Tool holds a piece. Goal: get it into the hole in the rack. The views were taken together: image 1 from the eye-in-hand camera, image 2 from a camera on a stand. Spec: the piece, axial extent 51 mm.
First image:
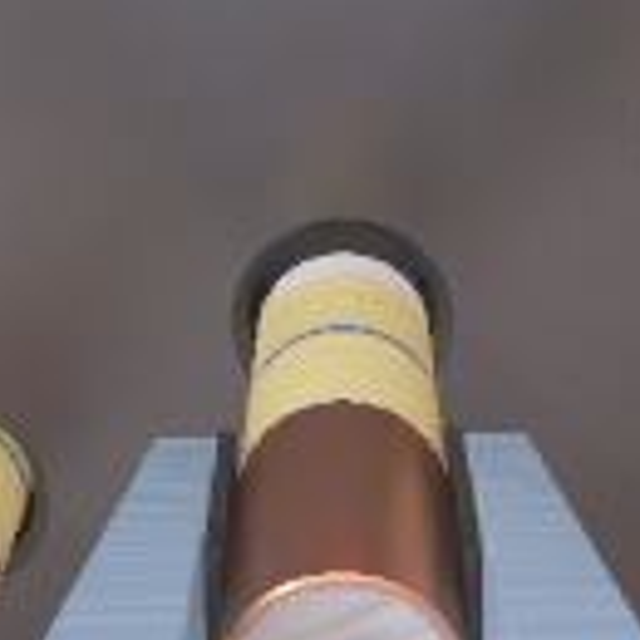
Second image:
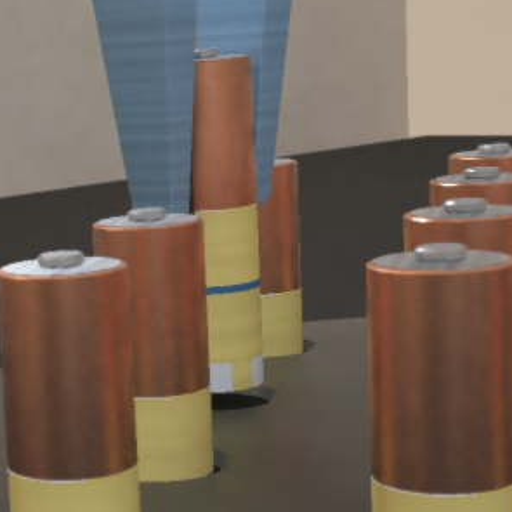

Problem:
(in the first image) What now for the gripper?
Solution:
It's lined up and straight, so guide it straight in.

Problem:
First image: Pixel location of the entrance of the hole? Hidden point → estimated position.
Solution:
x=342, y=323

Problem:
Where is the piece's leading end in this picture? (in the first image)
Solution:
x=343, y=331

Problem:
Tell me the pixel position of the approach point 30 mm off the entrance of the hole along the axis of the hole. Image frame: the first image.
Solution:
x=344, y=497

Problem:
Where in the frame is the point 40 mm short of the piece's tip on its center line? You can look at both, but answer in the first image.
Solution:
x=342, y=592

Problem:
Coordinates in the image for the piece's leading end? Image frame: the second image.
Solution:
x=216, y=384

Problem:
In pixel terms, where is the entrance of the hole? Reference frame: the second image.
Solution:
x=217, y=396

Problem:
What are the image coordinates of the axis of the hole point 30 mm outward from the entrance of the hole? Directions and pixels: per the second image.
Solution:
x=209, y=203

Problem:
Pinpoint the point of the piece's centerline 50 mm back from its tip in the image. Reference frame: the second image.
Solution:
x=202, y=57

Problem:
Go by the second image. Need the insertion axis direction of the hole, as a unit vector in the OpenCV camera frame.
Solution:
[0.07, 0.98, 0.17]

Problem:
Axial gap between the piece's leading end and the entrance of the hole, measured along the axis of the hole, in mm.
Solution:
1.9 mm

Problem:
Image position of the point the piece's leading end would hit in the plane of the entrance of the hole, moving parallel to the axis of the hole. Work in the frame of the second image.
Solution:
x=217, y=396

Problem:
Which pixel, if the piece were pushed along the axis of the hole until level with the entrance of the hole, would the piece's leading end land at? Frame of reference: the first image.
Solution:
x=343, y=322
